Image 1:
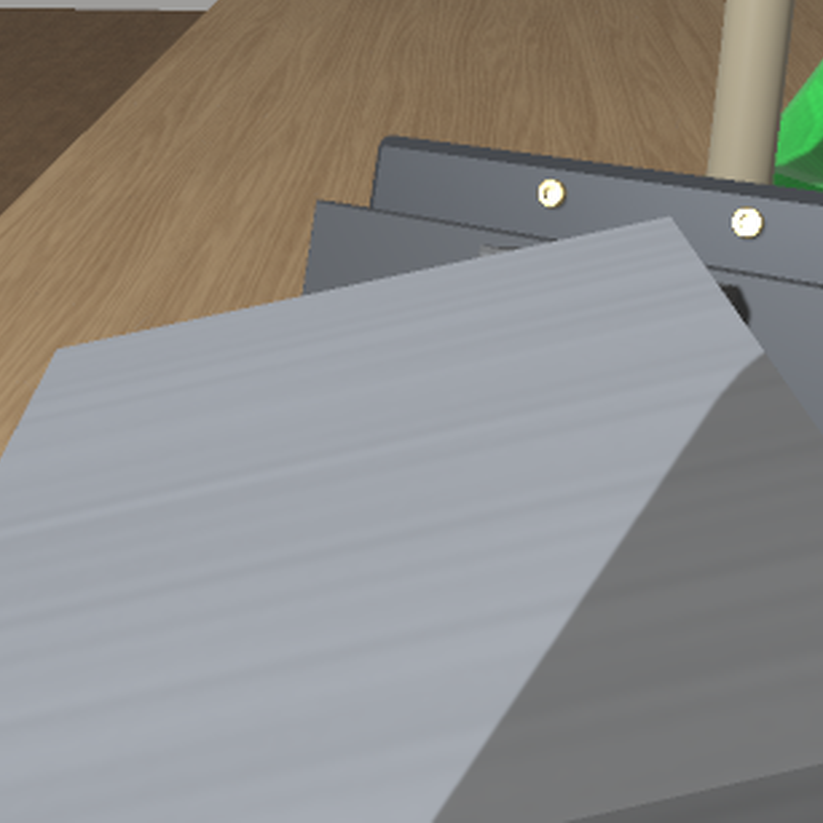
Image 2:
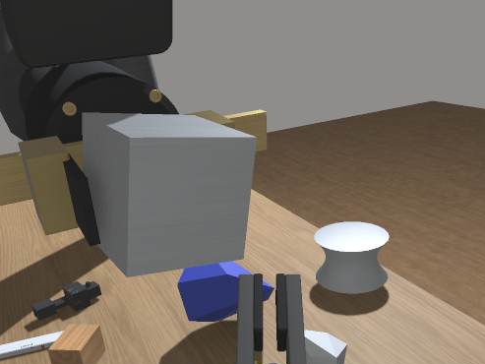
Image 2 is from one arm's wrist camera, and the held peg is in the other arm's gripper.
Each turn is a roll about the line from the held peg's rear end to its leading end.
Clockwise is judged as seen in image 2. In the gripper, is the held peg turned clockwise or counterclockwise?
Clockwise
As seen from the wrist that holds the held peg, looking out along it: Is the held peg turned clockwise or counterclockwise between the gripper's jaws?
Counterclockwise
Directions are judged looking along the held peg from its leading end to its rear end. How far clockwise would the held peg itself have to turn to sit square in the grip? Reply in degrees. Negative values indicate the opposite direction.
-11
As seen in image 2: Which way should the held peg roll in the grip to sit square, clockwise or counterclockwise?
Counterclockwise
